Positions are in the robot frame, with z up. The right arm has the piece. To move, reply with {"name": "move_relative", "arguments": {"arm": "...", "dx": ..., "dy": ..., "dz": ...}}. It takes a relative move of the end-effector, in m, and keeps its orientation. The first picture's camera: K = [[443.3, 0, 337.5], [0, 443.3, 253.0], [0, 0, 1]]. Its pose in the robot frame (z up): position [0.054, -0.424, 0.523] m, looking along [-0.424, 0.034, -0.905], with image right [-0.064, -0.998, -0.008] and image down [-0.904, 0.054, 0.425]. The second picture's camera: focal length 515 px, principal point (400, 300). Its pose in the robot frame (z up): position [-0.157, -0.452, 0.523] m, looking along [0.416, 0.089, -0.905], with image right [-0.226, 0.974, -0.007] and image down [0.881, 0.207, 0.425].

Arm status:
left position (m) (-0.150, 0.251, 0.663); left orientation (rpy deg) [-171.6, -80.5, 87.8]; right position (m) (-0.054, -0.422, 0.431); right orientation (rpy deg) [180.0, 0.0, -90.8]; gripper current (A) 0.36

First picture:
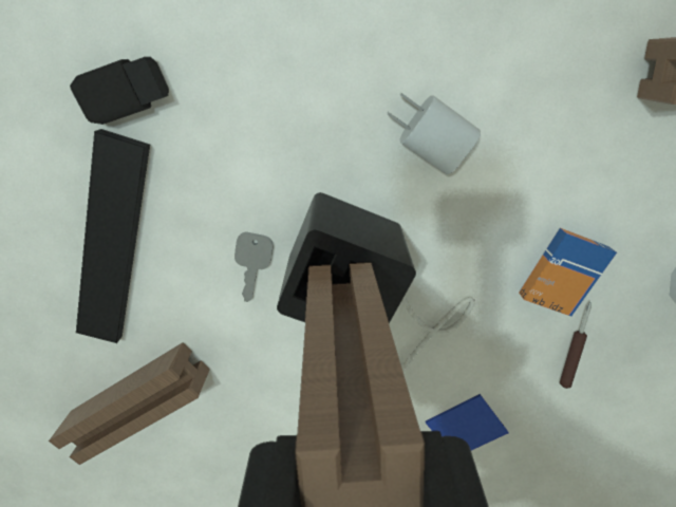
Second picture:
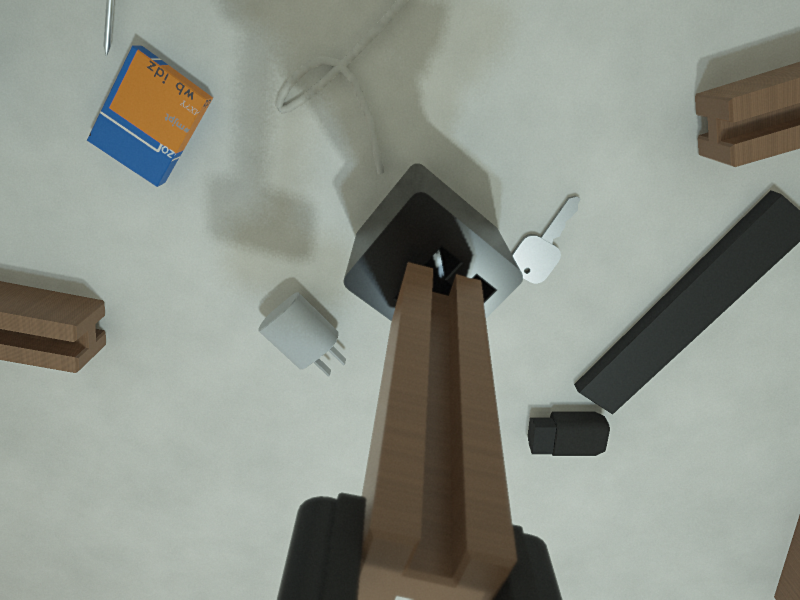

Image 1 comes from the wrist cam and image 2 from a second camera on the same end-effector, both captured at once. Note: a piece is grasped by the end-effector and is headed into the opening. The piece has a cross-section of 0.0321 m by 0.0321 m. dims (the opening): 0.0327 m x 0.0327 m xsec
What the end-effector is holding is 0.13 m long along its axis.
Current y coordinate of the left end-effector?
0.251 m
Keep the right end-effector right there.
{"name": "move_relative", "arguments": {"arm": "right", "dx": 0.000, "dy": 0.000, "dz": 0.000}}
